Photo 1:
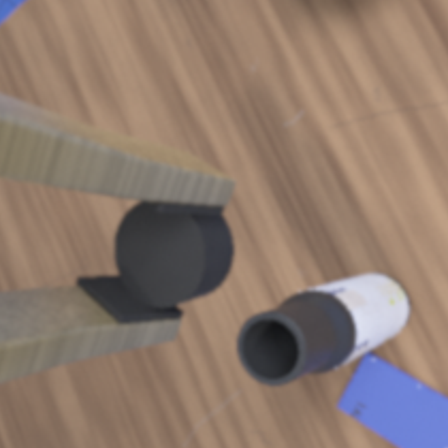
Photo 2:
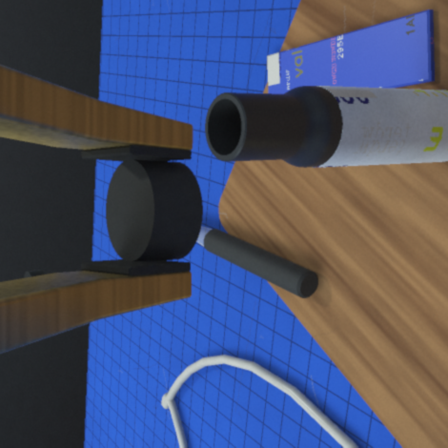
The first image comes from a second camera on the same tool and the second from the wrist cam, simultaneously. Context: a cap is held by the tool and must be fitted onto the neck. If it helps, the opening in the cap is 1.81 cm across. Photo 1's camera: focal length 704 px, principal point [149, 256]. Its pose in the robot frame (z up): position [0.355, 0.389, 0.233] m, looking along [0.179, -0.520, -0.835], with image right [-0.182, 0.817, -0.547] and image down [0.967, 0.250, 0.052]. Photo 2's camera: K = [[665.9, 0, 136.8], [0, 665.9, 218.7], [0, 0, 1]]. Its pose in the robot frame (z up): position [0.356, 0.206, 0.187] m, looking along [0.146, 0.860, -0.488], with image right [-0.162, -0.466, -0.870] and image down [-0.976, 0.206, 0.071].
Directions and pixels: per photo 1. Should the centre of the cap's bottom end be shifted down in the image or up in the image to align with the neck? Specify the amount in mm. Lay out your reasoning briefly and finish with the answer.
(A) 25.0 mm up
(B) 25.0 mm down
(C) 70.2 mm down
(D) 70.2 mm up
Leading end at [189, 246], neck at [269, 349]
Gap along the axis ≈ 25.8 mm
Pushed straight on, it lands at [245, 242]
Its miss has a component of 109.7 px up in the image
Scale that way ≈ 4.39 px/mm
Offset = 109.7 / 4.39 = 25.0 mm
Answer: B
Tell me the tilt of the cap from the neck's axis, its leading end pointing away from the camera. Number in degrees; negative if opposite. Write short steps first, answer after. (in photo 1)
If it were straight, the cap would be seen about 30° from end-on
It's seen about 32° from end-on
Its tail end leans 32 - 30 = 2° away from the camera, so its leading end points towards the camera
Answer: -2
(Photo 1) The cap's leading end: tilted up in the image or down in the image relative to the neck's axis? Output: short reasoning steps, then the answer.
Leading end at [189, 246]
10 mm back along its center line: [161, 252]
If it were straight, that would be at [162, 249]
The difference has a component of 2.9 px down in the image
At about 5.3 px/mm, that's 2.9 / 5.3 = 0.5 mm
Its tail end leans asin(0.5 / 10) = 3° that way, so its leading end points up in the image
Answer: up
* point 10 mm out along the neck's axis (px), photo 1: [251, 356]
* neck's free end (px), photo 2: [224, 127]
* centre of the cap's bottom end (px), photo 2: [175, 210]
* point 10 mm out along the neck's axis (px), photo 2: [190, 127]
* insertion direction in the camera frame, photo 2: [0.87, -0.07, 0.49]
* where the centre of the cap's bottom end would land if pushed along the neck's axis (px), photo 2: [270, 203]
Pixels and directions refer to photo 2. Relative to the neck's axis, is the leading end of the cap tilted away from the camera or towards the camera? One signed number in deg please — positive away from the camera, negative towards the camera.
0
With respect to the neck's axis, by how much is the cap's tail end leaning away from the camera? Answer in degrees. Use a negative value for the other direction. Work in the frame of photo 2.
0
